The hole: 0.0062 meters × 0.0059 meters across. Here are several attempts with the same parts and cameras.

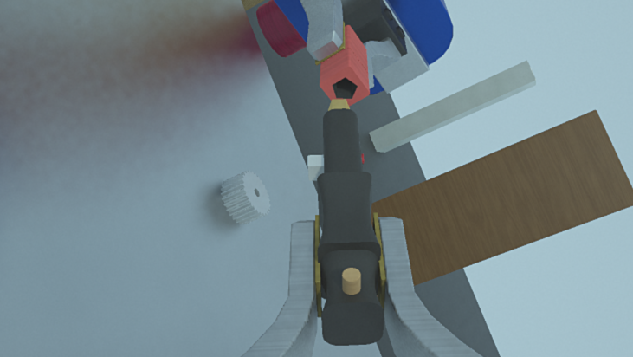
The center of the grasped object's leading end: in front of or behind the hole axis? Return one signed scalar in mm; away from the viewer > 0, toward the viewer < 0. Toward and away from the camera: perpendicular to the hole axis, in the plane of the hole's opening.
-2

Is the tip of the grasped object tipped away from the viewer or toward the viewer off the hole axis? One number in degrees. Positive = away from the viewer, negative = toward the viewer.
0

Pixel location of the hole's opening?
(344, 89)

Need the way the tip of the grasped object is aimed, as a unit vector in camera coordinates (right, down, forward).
[-0.04, -0.62, 0.79]

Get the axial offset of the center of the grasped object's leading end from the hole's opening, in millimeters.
11 mm

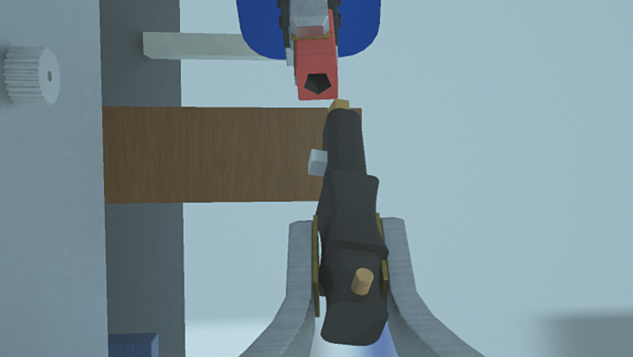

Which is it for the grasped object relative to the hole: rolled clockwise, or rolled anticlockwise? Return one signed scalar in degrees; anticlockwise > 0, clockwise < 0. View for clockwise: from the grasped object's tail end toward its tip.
-13

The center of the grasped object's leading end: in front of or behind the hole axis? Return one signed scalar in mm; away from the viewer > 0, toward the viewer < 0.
6

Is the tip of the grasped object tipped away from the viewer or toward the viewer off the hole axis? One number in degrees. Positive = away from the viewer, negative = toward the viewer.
8

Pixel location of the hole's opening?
(317, 83)

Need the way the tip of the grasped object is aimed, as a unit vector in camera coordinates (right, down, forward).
[-0.04, -0.62, 0.79]

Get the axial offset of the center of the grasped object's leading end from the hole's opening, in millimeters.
1 mm

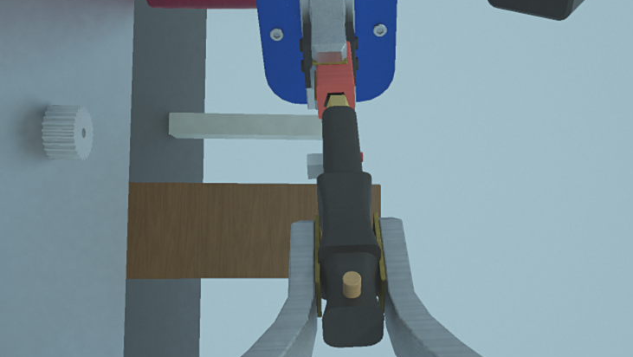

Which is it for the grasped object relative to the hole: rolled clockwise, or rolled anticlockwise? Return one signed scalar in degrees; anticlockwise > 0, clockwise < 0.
-1

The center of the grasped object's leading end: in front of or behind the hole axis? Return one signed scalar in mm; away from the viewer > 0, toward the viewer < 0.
-4

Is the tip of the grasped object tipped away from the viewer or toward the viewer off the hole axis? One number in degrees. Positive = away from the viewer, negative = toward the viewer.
-2

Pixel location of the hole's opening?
(336, 102)

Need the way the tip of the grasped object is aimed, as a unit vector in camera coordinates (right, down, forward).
[-0.05, -0.64, 0.77]

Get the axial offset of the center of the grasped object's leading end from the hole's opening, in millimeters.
8 mm

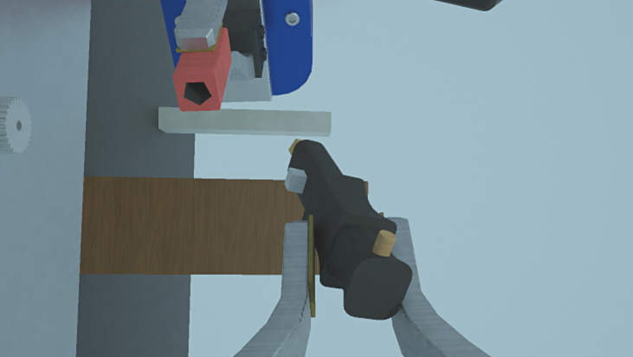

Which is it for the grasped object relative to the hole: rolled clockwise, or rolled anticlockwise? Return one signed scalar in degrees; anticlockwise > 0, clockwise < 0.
-22

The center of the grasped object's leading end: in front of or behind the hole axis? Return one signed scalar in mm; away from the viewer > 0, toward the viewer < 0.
10

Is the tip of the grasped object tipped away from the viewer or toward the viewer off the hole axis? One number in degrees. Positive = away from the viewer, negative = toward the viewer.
18

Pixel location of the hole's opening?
(197, 92)

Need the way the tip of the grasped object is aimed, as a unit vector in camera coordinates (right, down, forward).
[-0.26, -0.37, 0.89]

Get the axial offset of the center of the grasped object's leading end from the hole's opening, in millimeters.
1 mm

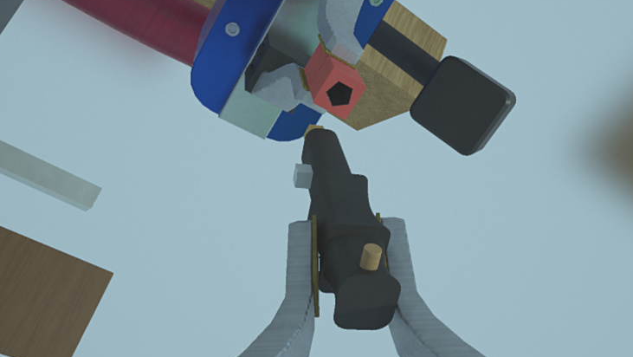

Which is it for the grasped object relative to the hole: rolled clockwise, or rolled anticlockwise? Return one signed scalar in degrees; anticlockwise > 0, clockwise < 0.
21

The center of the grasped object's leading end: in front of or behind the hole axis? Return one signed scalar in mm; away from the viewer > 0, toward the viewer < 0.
7

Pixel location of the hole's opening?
(339, 94)

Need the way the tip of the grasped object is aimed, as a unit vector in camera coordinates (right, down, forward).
[-0.17, -0.46, 0.87]

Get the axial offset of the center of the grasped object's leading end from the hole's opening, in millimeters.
0 mm

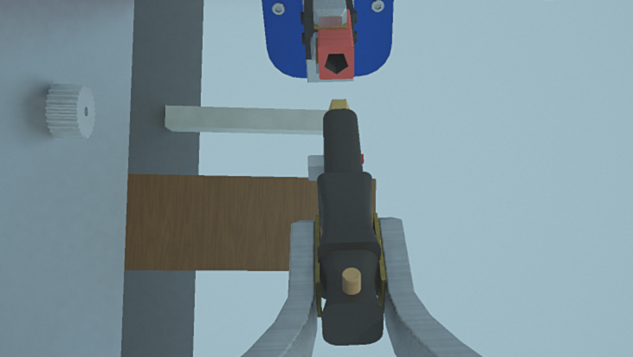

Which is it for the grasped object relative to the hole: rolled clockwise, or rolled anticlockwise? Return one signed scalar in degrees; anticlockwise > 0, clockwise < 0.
0

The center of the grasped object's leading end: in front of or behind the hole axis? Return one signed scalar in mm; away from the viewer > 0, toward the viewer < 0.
0

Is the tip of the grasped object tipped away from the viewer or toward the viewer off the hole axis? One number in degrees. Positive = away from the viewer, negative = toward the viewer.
0

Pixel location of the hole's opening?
(336, 63)

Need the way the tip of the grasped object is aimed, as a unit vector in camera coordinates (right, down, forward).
[-0.04, -0.62, 0.79]

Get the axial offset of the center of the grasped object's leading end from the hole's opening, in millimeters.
22 mm

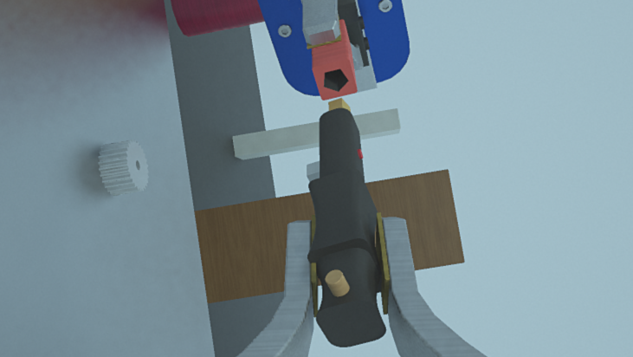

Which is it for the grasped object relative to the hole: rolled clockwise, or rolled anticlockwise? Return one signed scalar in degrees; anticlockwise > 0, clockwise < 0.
6

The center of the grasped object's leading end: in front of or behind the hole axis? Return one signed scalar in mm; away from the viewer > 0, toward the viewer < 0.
2

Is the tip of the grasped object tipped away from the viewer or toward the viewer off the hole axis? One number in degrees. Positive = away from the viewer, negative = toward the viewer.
-1

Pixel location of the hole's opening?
(335, 80)

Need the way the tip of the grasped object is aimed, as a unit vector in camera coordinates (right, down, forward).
[-0.04, -0.62, 0.79]

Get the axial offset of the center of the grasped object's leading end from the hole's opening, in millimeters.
10 mm
